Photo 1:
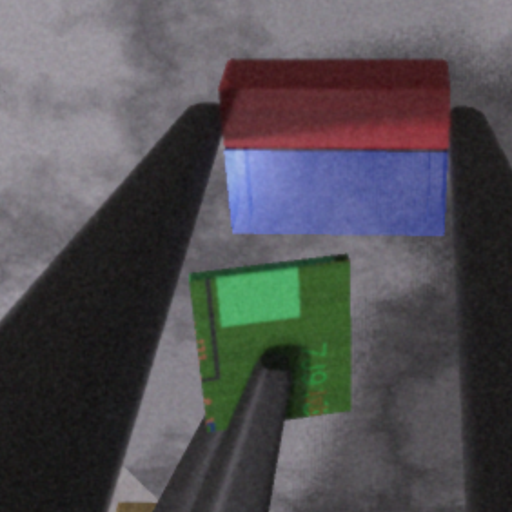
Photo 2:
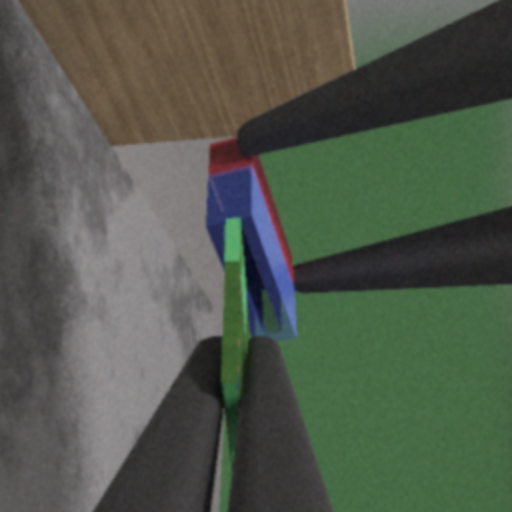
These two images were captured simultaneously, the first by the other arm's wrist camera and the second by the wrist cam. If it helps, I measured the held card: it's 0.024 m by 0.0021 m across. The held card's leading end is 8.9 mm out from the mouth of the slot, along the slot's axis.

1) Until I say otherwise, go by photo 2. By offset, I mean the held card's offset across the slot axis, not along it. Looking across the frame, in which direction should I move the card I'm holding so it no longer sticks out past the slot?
To the right.
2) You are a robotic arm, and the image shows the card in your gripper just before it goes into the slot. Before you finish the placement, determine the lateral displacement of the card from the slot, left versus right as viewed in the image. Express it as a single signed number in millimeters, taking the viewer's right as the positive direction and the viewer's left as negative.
-2.6 mm
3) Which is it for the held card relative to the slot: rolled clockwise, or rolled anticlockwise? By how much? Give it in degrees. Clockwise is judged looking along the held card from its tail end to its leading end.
13.0° clockwise
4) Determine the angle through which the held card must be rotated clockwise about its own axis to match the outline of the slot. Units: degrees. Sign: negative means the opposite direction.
-13.0
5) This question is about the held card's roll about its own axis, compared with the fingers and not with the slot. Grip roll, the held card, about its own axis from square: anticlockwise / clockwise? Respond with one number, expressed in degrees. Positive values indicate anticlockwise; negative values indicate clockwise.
0.1
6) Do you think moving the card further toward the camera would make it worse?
Yes
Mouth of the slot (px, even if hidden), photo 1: (339, 218)
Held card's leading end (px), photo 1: (269, 266)
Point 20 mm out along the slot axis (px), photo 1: (341, 322)
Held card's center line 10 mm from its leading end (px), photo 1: (273, 317)
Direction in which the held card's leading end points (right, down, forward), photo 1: [-0.01, -0.86, -0.51]
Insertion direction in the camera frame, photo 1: [-0.02, -0.86, -0.51]
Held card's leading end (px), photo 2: (238, 277)
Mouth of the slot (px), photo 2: (253, 286)
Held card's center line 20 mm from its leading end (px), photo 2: (236, 373)
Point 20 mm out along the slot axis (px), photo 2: (254, 373)
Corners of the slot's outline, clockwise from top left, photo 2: (222, 233), (242, 229), (281, 332), (263, 335)
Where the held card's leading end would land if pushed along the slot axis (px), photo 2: (238, 241)
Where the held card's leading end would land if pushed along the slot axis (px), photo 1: (266, 218)
